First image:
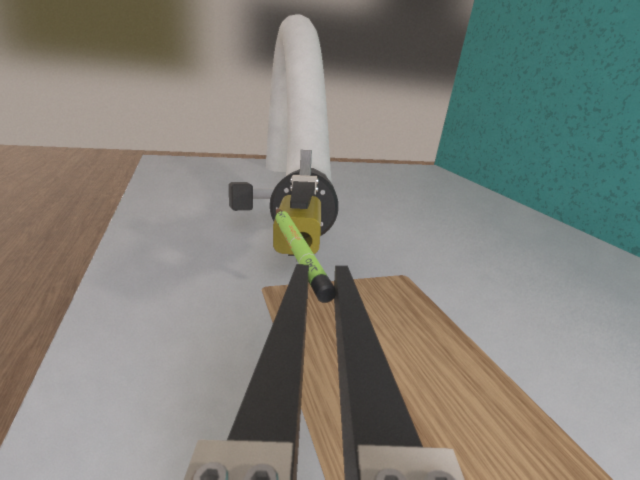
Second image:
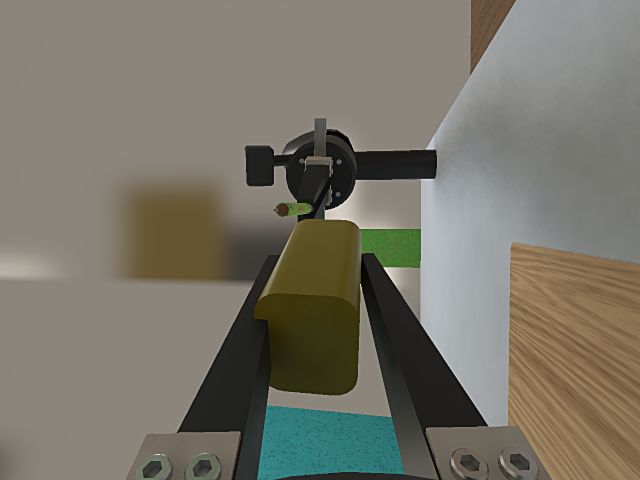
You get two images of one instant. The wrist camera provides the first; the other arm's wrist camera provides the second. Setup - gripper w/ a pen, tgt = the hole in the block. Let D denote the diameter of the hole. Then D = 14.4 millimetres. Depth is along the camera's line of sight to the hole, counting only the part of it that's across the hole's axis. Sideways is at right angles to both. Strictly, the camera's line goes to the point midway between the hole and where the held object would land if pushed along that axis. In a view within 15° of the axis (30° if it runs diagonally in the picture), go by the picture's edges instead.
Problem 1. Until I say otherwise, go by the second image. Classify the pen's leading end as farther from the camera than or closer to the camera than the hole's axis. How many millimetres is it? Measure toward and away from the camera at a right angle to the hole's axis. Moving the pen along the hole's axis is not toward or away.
2.6 mm closer
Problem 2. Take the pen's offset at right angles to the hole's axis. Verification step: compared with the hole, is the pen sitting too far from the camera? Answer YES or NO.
NO
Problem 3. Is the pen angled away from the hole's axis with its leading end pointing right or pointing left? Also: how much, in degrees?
7.7° left
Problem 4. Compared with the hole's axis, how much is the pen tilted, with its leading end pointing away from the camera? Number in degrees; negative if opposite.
-15.5
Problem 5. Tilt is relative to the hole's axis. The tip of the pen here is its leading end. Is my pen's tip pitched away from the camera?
No.
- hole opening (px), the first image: (302, 241)
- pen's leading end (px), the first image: (276, 207)
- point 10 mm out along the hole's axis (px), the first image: (301, 246)
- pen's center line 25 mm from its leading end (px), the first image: (284, 221)
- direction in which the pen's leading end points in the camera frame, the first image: [-0.28, -0.38, 0.88]
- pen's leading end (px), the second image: (274, 210)
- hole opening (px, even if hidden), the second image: (334, 266)
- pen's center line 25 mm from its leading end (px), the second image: (285, 209)
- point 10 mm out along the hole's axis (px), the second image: (336, 256)
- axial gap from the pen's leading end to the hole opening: 26.9 mm
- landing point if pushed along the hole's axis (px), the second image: (260, 229)
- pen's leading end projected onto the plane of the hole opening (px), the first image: (281, 196)
